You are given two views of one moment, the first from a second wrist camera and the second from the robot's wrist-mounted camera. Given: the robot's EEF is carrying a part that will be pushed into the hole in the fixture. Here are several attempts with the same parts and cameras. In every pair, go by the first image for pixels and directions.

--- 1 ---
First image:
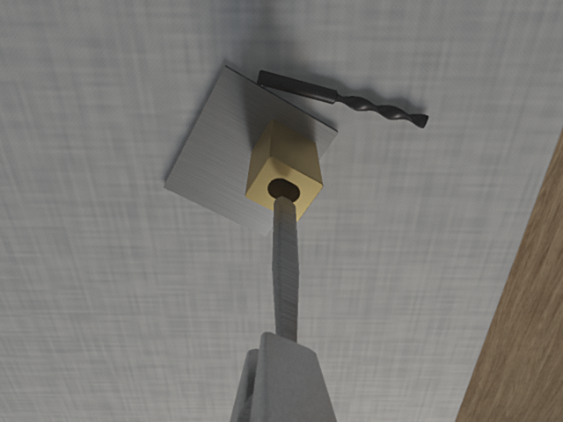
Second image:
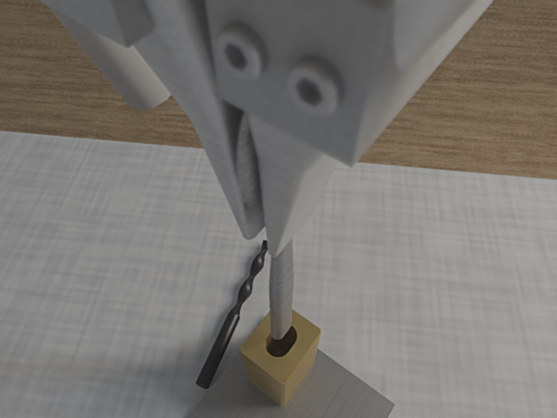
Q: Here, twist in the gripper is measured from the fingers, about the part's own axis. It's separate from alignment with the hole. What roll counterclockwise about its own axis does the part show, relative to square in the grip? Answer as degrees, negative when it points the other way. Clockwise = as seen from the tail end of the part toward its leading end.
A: 0.0
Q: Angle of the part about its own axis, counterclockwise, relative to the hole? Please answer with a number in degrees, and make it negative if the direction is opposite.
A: 0.0
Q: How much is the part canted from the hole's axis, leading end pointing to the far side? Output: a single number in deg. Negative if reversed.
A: 0.1
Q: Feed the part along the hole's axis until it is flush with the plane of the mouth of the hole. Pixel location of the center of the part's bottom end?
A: (284, 190)

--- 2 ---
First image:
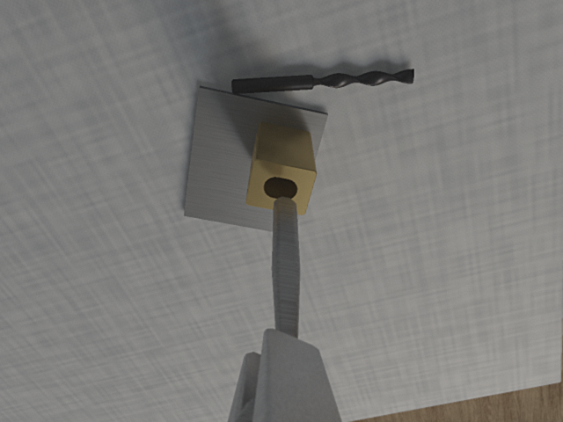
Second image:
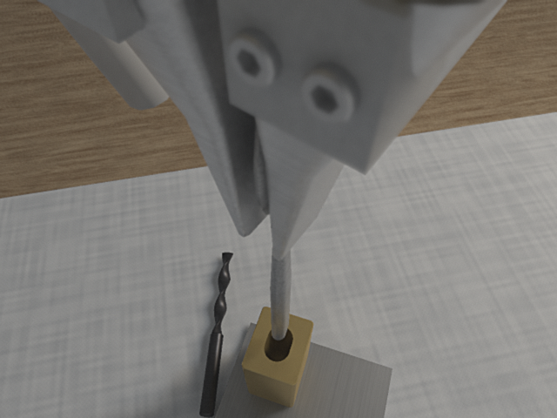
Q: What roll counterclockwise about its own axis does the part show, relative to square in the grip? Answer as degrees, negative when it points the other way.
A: 18.4
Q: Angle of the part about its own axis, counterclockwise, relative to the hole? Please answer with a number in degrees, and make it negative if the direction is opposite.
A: 0.0
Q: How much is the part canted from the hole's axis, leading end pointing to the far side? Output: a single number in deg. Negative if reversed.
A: 0.0
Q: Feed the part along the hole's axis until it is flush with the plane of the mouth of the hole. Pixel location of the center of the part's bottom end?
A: (284, 189)

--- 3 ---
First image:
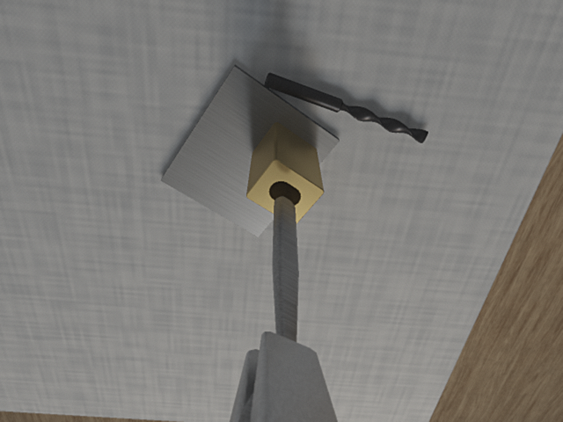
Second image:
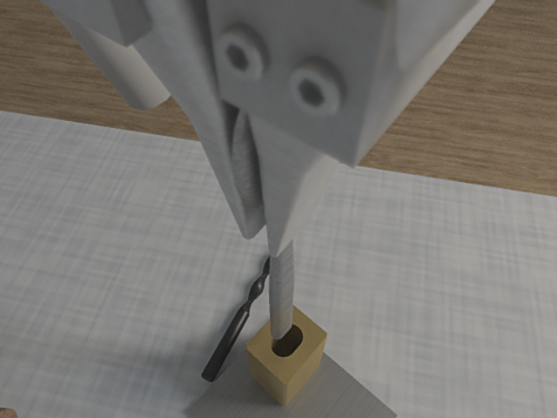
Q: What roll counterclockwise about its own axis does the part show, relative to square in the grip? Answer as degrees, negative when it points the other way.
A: -5.1
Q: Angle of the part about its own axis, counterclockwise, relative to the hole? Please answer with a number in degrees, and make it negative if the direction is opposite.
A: 0.0
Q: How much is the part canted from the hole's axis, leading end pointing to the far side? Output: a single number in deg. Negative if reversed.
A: 0.0
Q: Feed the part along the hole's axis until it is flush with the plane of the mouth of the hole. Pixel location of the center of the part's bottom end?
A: (284, 189)

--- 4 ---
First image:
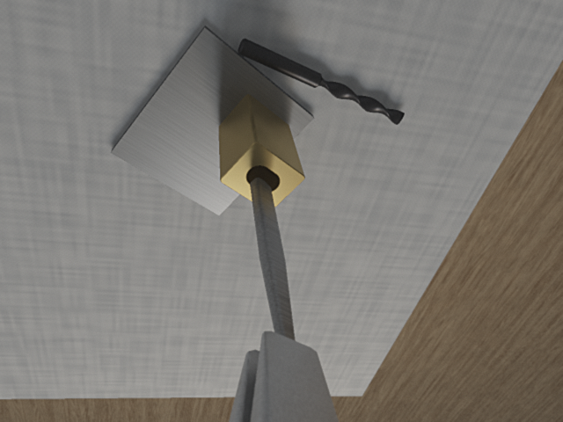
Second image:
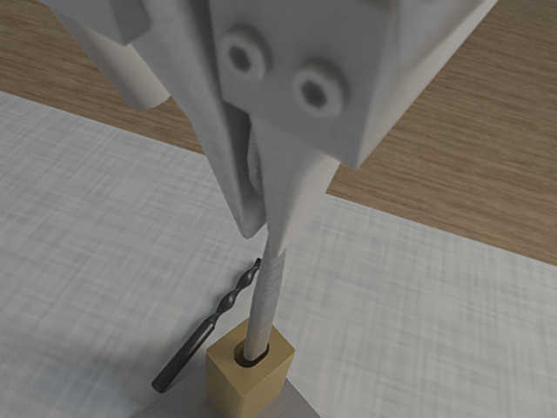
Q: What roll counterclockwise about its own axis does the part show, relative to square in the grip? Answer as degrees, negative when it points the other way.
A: -11.1
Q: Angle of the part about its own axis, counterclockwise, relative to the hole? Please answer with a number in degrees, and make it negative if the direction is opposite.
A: 0.0
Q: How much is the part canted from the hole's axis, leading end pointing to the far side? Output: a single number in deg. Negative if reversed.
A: 0.1
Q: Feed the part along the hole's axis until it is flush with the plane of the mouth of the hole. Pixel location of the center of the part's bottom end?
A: (259, 182)
